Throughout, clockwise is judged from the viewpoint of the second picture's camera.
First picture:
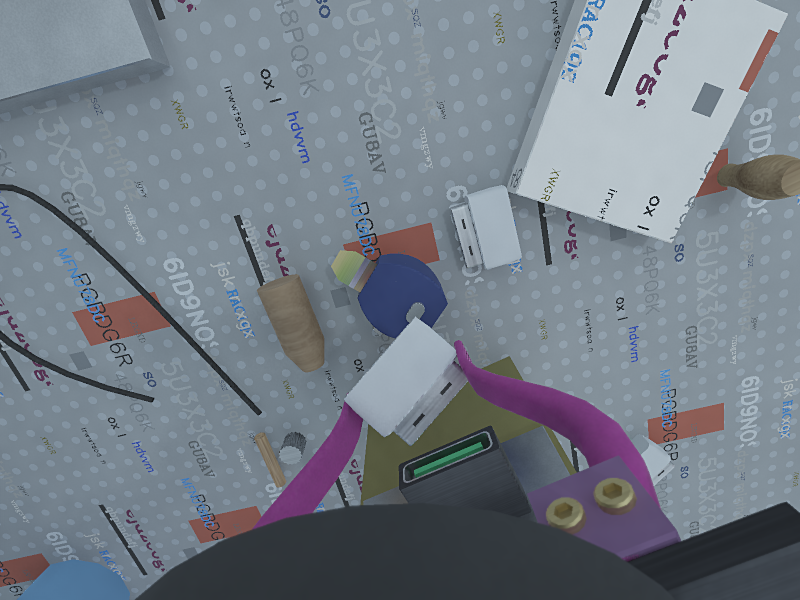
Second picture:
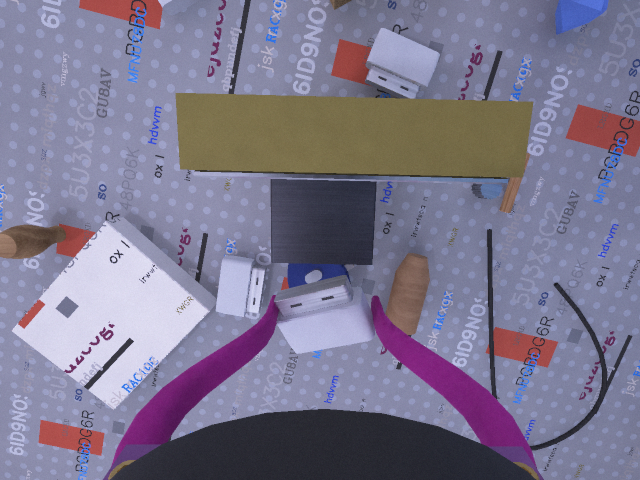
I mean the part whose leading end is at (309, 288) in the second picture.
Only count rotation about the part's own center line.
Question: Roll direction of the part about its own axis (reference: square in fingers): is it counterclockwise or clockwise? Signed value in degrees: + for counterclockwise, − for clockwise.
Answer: -8.5
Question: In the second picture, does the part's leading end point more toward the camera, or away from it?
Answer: Toward
